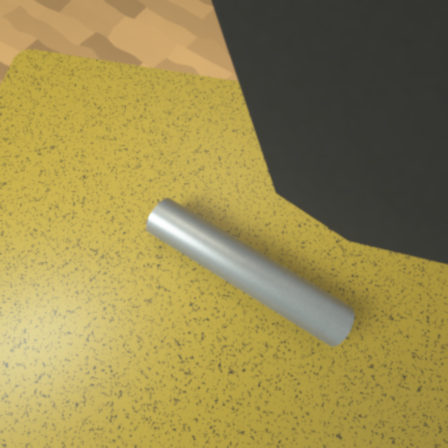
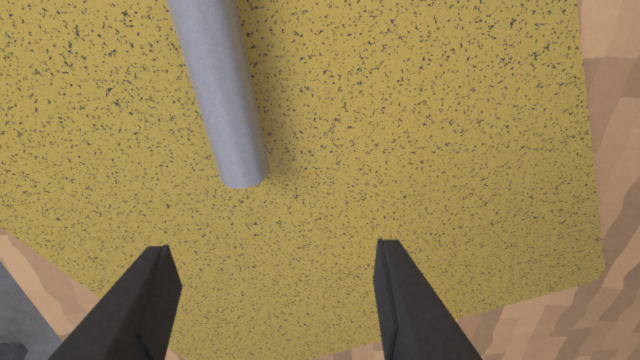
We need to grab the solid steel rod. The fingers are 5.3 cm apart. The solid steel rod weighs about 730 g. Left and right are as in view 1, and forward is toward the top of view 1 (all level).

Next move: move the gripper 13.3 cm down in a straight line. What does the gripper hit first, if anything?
The solid steel rod
